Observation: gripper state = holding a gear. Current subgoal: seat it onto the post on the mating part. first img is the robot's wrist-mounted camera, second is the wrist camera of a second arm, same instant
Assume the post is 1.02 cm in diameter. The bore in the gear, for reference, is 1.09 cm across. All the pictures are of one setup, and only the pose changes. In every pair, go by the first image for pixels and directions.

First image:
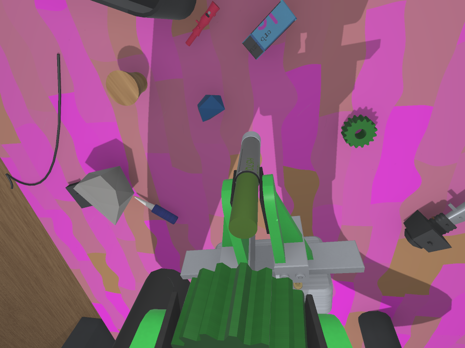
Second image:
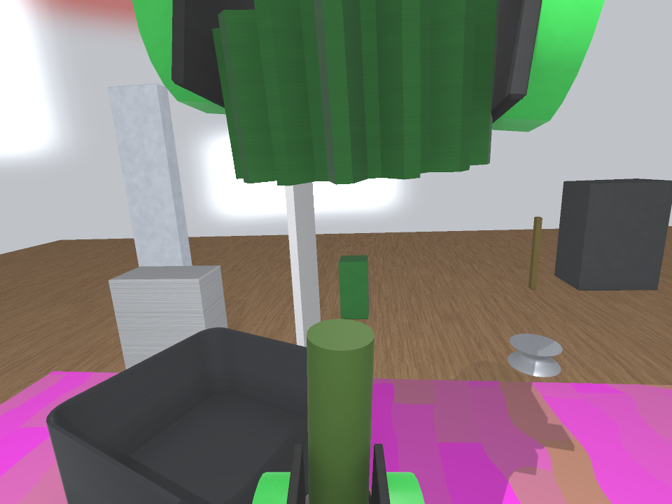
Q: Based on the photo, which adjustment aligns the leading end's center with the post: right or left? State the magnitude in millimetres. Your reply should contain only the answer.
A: 2.6 mm left

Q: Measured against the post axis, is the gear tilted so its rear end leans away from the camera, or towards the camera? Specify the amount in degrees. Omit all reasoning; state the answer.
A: 6 degrees away

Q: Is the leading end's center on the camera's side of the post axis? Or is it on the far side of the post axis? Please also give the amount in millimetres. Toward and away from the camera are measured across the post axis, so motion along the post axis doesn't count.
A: 1.5 mm to the far side

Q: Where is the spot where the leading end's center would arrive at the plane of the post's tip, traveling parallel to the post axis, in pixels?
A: [250, 232]

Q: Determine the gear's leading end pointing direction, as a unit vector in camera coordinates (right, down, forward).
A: [0.16, -0.58, 0.80]

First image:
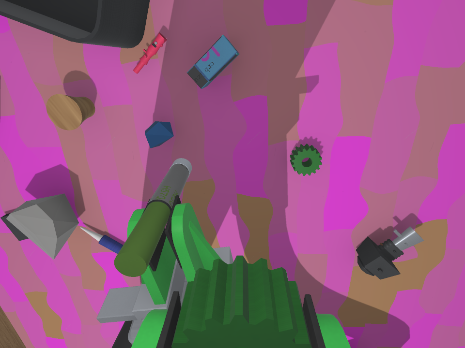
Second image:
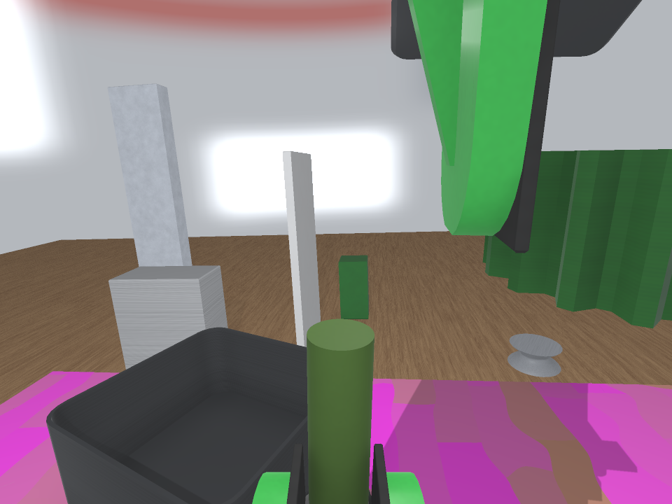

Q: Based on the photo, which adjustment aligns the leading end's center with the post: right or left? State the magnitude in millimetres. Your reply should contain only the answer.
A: 33.8 mm left

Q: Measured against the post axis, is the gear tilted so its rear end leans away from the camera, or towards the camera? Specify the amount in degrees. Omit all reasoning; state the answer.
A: 1 degree away

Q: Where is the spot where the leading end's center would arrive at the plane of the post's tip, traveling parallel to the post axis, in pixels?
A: [241, 267]

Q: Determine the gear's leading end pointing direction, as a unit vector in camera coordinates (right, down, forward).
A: [0.03, -0.43, 0.90]

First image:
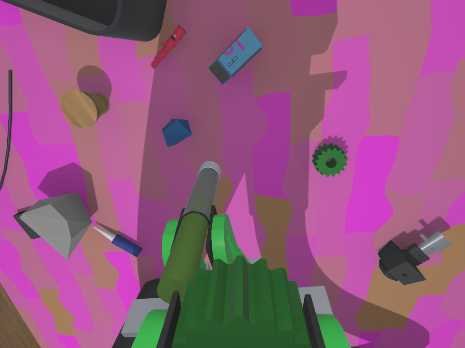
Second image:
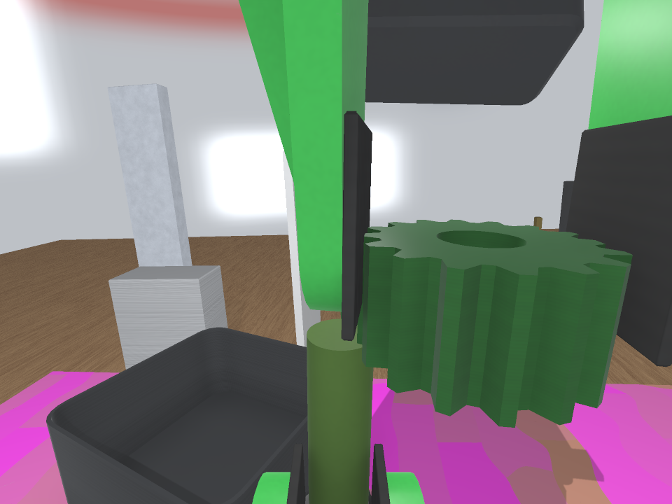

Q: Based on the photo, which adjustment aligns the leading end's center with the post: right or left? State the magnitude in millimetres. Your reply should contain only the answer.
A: 18.2 mm left

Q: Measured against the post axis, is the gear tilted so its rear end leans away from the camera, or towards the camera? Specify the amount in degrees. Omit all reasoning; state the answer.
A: 0 degrees

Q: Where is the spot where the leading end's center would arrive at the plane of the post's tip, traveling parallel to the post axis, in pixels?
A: [241, 298]

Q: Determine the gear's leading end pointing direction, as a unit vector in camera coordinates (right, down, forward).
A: [0.03, -0.43, 0.90]

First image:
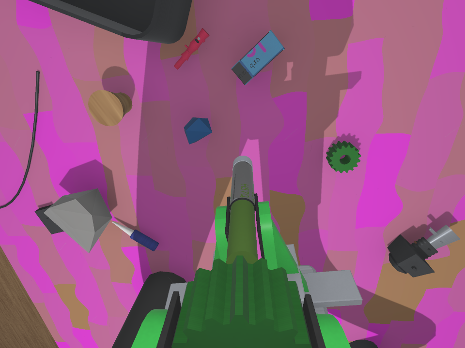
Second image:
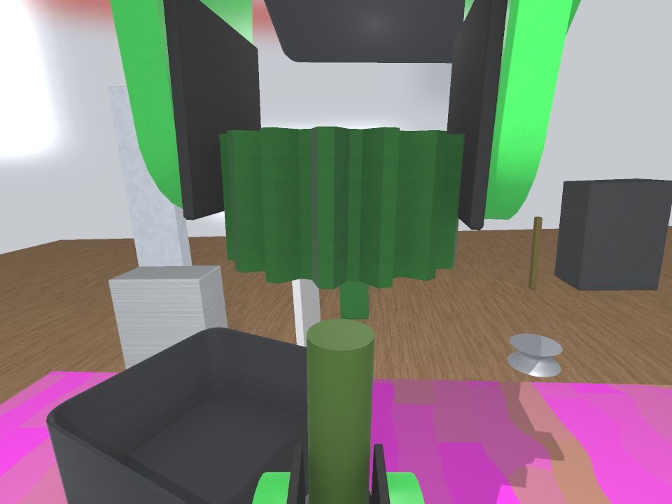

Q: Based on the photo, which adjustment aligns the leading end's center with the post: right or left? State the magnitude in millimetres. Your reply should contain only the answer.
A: 0.0 mm

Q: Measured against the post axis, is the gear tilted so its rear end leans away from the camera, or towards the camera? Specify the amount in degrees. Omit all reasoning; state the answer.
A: 0 degrees

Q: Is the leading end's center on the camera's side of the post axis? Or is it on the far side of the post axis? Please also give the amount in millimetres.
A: 0.0 mm

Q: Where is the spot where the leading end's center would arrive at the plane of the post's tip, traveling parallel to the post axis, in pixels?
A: [242, 263]

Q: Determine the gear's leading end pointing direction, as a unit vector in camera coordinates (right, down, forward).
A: [0.03, -0.43, 0.90]

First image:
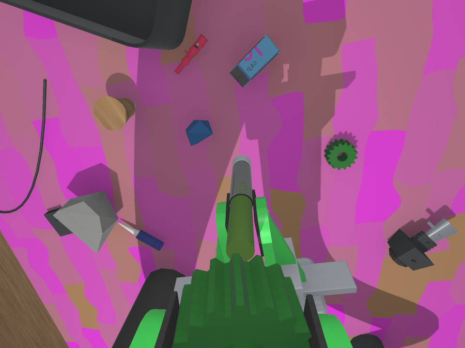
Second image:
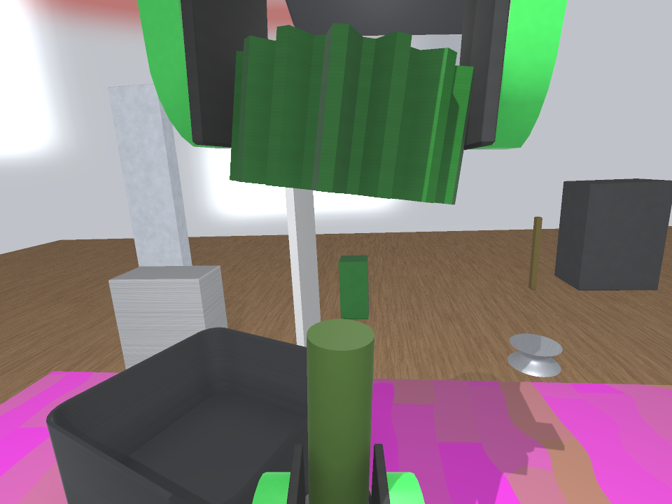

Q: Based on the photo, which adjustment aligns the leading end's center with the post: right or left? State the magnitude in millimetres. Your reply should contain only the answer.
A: 0.3 mm right

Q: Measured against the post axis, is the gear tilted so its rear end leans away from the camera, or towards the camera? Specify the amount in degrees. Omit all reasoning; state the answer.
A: 5 degrees towards

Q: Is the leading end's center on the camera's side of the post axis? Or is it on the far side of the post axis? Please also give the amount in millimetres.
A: 2.2 mm to the camera's side

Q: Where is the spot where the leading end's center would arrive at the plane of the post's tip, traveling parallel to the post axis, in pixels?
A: [239, 246]

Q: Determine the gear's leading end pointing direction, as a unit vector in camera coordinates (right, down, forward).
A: [-0.05, -0.35, 0.94]

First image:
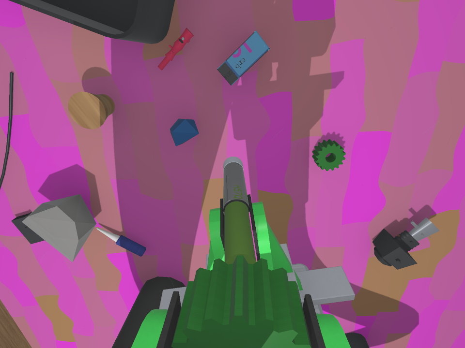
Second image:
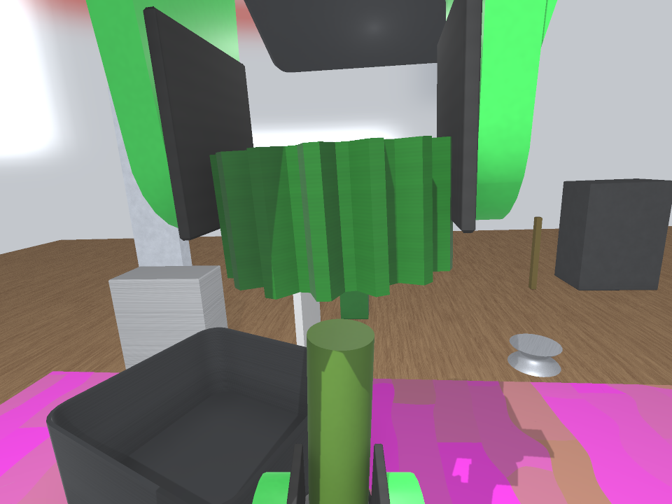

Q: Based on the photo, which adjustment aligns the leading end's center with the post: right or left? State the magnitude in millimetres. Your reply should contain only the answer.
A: 0.2 mm right

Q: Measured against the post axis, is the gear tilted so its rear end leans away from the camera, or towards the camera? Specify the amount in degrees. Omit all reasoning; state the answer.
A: 0 degrees

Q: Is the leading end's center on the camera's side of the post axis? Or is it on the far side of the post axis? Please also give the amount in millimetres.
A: 0.0 mm

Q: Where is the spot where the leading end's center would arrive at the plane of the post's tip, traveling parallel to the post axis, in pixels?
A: [239, 266]

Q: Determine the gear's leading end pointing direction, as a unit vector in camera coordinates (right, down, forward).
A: [0.04, -0.43, 0.90]
